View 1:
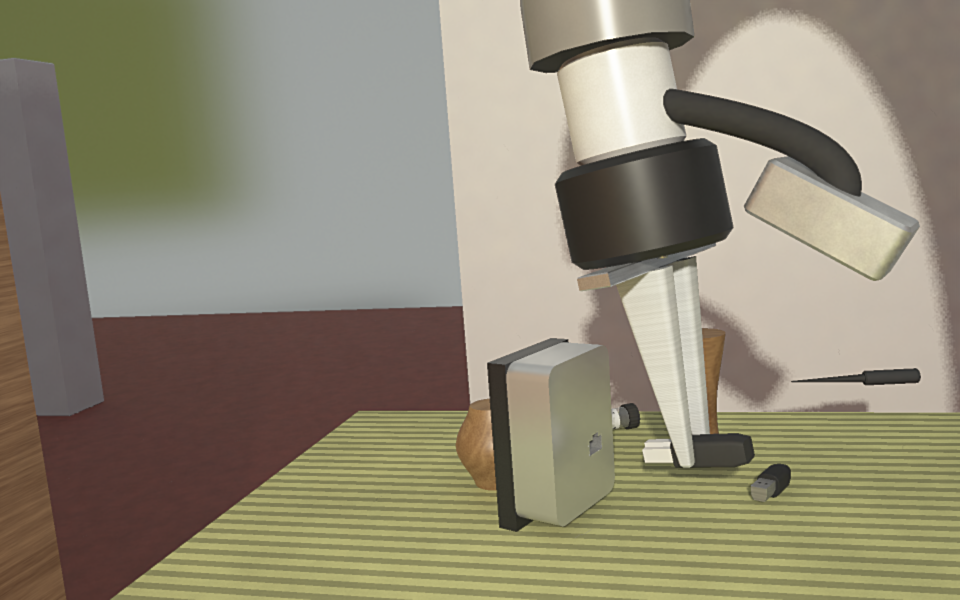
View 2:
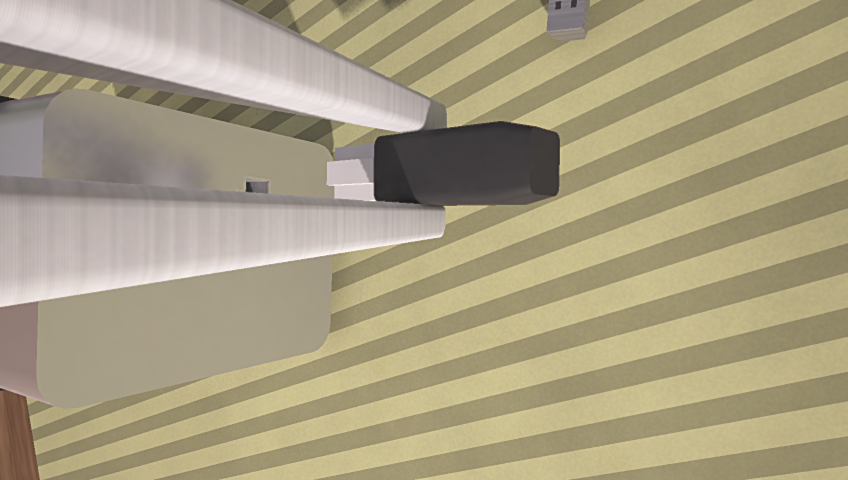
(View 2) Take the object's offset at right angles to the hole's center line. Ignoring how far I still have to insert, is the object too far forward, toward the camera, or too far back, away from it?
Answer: It's too far back.

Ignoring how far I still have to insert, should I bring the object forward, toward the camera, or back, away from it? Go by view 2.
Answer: I should bring it forward.

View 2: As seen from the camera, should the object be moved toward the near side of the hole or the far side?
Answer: near

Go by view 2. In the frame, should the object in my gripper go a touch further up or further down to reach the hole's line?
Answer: down

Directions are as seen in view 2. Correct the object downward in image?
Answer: Yes

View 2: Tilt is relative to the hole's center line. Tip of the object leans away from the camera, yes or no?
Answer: Yes
